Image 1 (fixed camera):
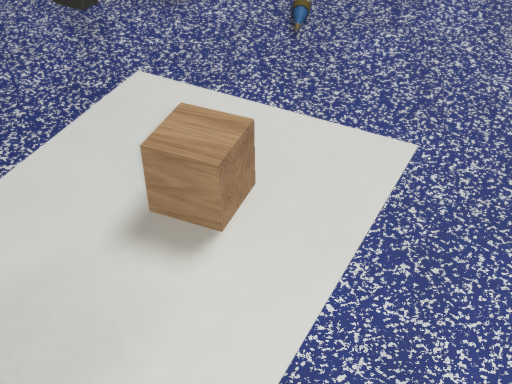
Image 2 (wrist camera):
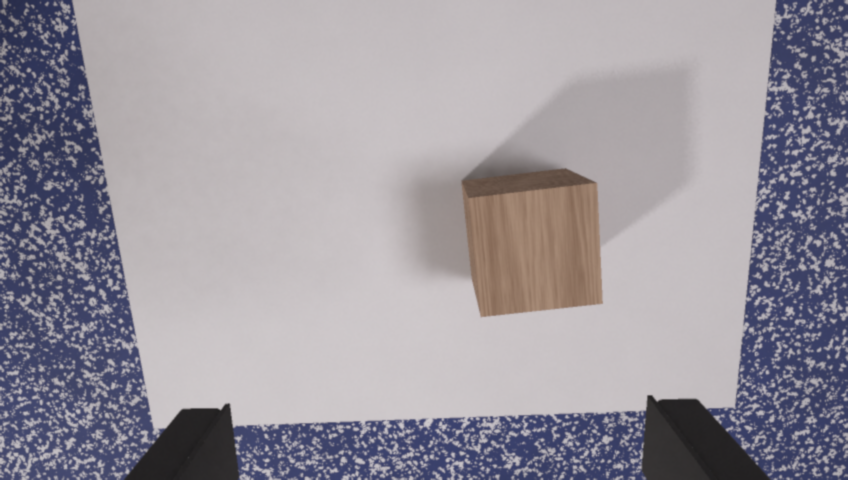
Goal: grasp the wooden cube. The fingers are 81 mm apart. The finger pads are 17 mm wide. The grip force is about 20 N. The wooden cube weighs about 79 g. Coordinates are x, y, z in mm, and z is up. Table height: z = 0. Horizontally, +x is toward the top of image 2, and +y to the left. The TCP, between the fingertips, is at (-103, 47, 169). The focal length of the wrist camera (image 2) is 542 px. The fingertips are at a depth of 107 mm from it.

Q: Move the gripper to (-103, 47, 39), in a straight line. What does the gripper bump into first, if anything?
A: The wooden cube
